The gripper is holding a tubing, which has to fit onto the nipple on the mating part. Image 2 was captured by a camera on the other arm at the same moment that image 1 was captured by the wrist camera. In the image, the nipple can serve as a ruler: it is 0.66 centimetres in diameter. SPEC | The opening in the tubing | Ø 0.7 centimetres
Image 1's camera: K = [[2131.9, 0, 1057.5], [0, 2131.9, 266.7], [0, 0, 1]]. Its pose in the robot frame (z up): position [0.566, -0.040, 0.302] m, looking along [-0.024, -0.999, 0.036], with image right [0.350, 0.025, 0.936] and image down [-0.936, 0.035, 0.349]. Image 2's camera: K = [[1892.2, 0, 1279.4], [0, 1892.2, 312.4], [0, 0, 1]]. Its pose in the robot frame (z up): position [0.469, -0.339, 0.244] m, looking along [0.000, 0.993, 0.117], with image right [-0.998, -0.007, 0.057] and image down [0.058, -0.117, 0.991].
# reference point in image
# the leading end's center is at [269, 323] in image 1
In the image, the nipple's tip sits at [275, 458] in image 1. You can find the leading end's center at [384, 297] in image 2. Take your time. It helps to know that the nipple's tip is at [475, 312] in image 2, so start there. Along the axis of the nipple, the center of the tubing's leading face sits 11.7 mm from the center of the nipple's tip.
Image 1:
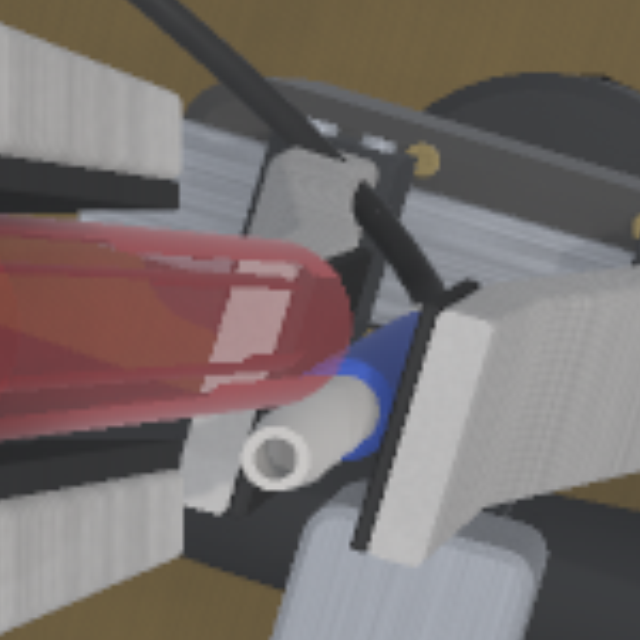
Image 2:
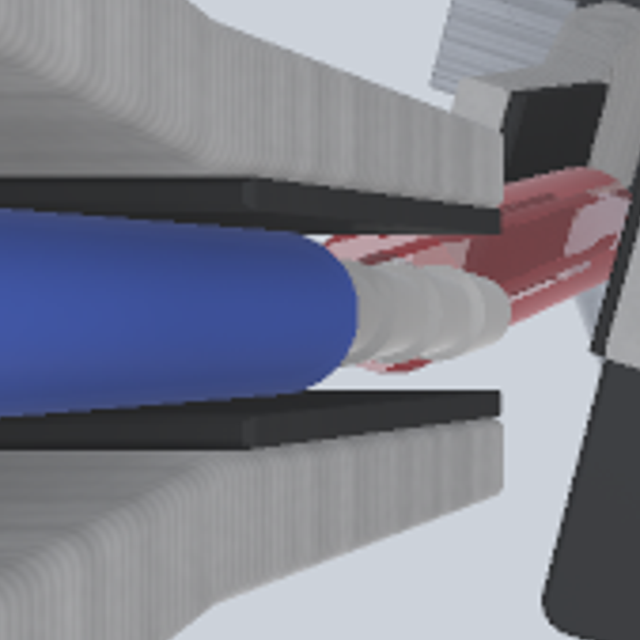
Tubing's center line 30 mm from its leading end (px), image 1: [77, 325]
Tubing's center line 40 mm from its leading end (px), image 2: [553, 236]
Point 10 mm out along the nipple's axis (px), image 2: [531, 312]
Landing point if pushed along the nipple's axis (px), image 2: [306, 296]
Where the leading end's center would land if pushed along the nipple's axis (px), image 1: [304, 307]
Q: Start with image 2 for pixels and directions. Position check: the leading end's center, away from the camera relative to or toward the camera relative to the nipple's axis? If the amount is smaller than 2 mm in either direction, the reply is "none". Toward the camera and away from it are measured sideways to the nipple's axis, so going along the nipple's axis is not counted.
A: Away
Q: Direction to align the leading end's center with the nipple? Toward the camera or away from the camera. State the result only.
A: Toward
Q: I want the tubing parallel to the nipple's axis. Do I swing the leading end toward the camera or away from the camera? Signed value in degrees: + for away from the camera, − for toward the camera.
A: +3
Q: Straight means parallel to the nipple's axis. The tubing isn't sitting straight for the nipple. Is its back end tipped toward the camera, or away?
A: Away
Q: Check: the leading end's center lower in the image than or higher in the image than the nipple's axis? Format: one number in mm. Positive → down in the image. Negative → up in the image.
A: -1
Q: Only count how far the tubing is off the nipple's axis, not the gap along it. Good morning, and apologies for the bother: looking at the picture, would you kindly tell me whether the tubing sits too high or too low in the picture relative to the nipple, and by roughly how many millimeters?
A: Too high, by 1 mm
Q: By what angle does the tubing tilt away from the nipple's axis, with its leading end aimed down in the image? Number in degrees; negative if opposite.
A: +9
